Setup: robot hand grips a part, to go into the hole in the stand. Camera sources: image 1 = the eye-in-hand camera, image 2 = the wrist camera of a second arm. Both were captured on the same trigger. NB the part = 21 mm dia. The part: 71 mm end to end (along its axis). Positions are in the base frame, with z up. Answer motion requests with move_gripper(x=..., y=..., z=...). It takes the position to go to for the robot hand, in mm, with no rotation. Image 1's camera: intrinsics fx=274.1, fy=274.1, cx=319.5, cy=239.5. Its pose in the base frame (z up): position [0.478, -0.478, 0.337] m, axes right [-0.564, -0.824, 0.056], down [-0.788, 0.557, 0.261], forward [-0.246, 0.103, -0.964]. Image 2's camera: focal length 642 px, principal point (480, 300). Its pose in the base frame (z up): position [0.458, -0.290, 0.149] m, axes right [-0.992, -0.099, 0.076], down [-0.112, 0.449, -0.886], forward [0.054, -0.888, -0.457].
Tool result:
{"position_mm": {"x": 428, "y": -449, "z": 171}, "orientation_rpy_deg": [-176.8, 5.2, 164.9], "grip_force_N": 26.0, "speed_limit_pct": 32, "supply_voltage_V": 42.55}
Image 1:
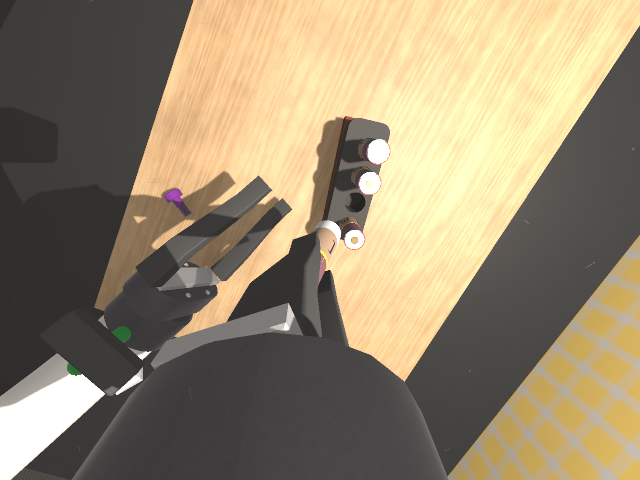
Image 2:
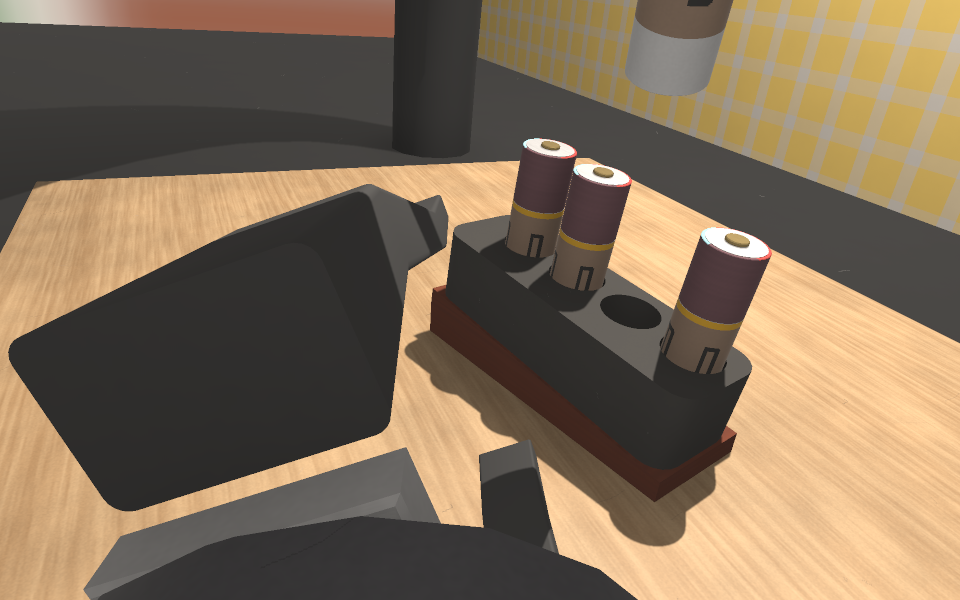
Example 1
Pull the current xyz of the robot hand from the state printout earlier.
{"x": 428, "y": -449, "z": 171}
